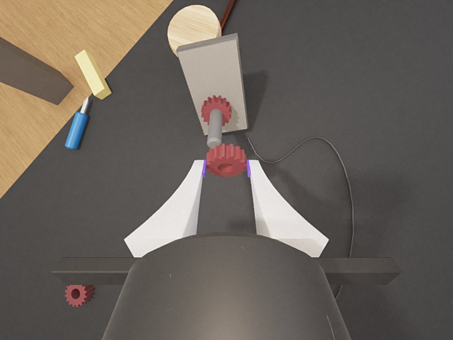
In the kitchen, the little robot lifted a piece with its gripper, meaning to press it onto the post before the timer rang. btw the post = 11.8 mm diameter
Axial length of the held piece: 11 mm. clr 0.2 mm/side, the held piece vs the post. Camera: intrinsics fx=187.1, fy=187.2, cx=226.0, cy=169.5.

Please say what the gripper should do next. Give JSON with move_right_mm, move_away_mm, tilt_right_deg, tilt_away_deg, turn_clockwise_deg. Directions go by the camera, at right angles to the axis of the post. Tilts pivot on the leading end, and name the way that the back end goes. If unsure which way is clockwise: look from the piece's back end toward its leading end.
{"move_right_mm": -9.6, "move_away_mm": -0.1, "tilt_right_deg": -1, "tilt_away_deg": -12, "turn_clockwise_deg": 0}
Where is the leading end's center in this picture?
x=226, y=155
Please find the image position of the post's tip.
x=214, y=145
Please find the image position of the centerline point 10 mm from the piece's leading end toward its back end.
x=226, y=167
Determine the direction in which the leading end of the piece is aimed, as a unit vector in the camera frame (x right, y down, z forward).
[0.00, -0.86, 0.51]
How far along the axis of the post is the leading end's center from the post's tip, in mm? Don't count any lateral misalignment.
11.8 mm
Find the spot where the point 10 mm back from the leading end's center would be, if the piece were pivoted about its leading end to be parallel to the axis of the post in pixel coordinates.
x=226, y=165
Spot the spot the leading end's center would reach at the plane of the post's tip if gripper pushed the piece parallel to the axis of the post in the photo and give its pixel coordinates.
x=226, y=145
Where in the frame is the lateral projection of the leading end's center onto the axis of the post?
x=213, y=155
